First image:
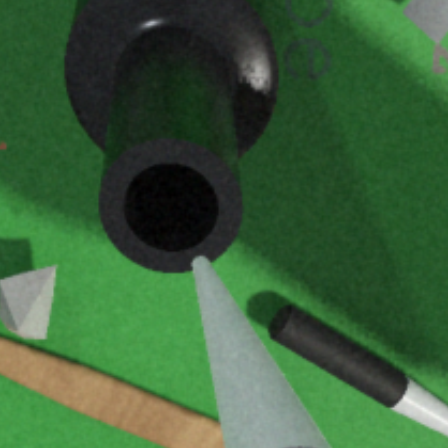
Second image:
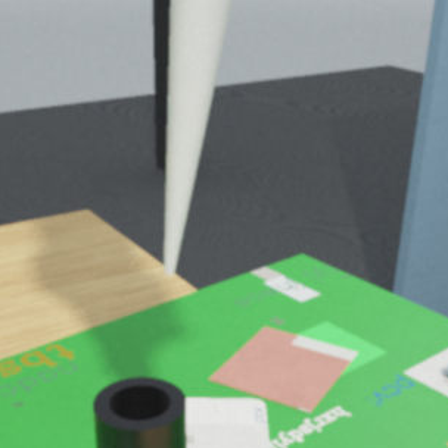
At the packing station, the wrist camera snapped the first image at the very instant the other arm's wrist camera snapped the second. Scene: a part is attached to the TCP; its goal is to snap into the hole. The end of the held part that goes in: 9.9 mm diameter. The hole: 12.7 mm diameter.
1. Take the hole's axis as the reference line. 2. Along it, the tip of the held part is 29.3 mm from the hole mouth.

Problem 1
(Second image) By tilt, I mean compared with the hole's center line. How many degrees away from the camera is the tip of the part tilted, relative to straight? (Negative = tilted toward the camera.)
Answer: 5°
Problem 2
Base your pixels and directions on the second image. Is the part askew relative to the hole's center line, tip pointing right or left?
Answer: left
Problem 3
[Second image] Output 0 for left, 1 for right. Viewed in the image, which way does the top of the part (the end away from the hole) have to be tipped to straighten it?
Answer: 0
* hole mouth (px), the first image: (171, 208)
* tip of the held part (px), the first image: (200, 264)
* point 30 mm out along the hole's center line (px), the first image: (170, 308)
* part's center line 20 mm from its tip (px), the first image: (230, 338)
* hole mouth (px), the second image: (139, 402)
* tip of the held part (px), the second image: (169, 271)
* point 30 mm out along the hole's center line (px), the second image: (134, 269)
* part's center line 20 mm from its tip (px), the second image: (181, 172)
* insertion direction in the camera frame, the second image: [-0.01, 0.88, 0.48]
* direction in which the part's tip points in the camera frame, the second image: [-0.12, 0.83, 0.55]
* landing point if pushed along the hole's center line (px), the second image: (171, 401)
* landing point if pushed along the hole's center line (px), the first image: (197, 170)
